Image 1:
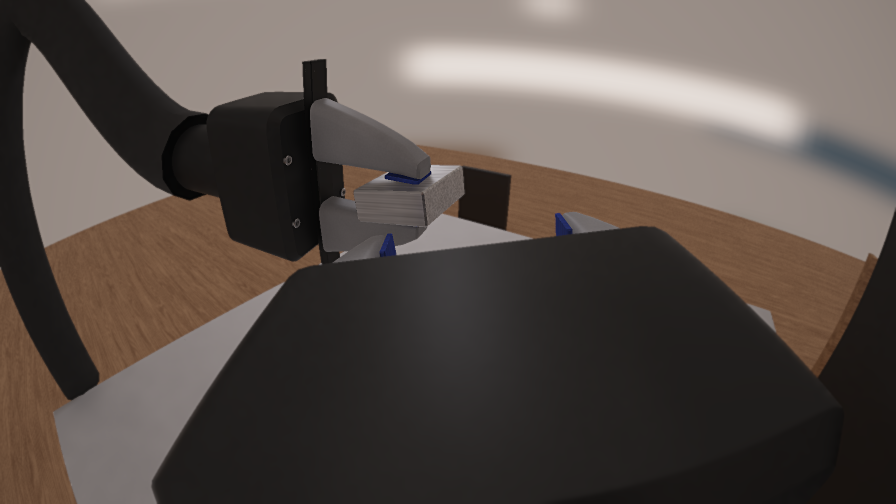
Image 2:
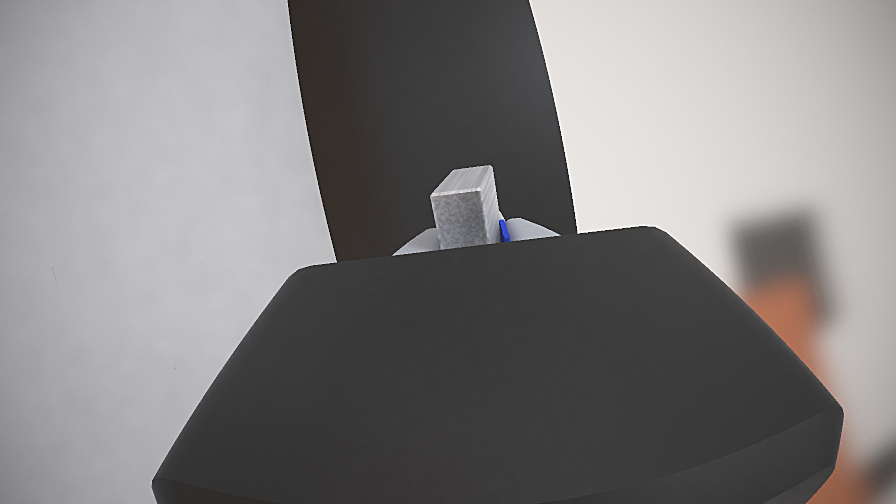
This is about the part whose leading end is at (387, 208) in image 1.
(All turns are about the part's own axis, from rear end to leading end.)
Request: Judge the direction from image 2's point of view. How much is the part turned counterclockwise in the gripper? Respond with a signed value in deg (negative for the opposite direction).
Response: -9.9

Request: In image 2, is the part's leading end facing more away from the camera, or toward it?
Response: away

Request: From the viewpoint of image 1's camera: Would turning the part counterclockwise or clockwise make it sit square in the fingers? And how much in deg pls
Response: 9.9 degrees clockwise

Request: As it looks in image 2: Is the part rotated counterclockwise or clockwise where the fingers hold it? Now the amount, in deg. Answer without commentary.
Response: 9.9 degrees clockwise

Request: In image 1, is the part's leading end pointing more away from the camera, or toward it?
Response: toward

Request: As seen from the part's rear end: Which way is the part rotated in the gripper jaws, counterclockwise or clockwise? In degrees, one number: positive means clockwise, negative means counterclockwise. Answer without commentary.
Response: 9.9
